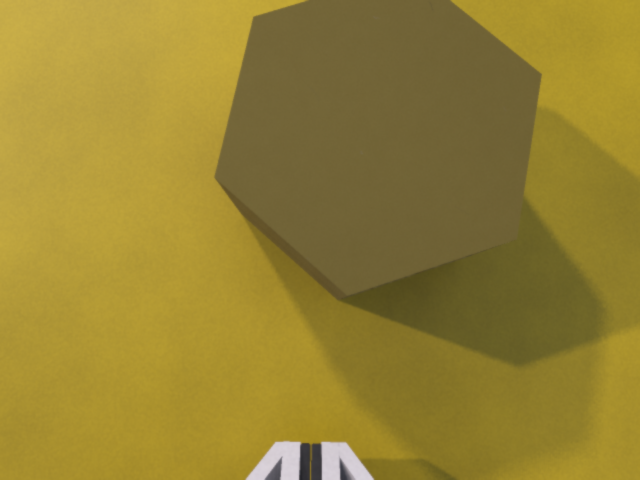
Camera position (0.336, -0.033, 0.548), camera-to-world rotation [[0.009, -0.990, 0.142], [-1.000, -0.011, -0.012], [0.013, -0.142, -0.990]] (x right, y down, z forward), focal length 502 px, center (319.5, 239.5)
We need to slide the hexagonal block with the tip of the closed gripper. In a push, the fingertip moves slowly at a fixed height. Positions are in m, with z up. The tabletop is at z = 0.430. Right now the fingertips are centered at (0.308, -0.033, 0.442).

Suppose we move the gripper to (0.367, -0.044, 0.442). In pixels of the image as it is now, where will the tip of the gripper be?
(364, 168)

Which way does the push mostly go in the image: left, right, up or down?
up

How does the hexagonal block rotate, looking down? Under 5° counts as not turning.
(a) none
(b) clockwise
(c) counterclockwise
a

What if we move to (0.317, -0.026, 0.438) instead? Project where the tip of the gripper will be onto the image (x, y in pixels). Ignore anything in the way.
(278, 405)

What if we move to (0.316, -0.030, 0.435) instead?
(300, 407)
